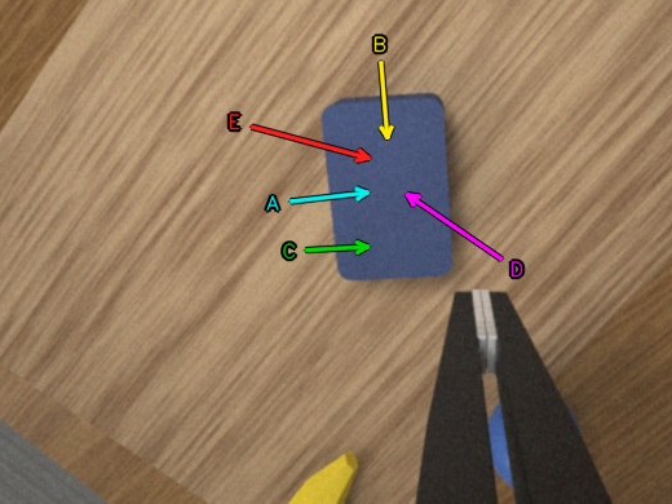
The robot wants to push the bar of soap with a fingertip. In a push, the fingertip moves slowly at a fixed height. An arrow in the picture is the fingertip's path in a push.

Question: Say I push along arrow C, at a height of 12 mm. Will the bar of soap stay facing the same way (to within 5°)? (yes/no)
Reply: no
